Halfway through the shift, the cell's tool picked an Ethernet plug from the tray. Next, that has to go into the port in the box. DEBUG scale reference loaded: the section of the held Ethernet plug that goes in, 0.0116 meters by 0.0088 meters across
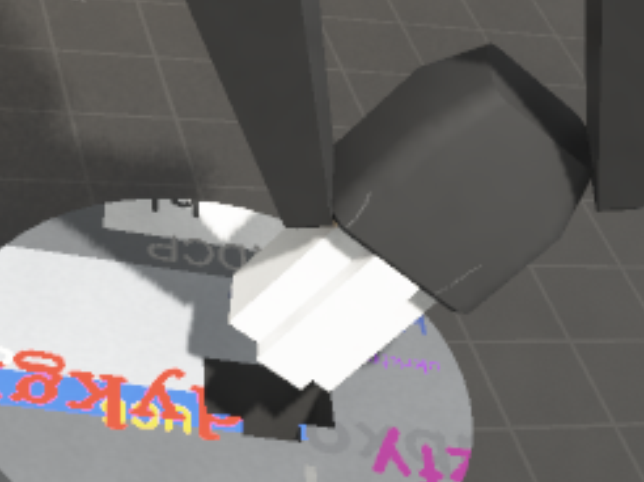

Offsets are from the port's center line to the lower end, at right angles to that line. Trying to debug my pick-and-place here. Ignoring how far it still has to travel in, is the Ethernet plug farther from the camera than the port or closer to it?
Closer
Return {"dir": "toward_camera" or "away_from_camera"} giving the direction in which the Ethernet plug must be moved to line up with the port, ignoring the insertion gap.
{"dir": "away_from_camera"}
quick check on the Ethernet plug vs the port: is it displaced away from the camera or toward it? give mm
toward the camera, 1 mm
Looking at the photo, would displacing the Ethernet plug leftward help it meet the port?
No
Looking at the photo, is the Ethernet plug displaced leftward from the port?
Yes
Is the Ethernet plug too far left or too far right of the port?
left
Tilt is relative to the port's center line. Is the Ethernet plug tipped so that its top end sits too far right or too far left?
right
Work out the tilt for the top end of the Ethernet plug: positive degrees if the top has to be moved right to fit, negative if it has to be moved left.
-26°
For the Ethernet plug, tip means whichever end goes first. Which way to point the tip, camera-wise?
Away from the camera.
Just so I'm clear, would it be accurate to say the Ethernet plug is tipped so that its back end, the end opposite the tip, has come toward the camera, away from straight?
No
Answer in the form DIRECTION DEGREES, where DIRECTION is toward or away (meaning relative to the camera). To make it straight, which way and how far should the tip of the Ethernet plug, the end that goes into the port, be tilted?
away 7
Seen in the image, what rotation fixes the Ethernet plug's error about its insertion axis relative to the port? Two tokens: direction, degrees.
anticlockwise 7
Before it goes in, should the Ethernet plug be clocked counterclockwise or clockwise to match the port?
counterclockwise
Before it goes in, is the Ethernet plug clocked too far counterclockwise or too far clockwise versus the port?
clockwise
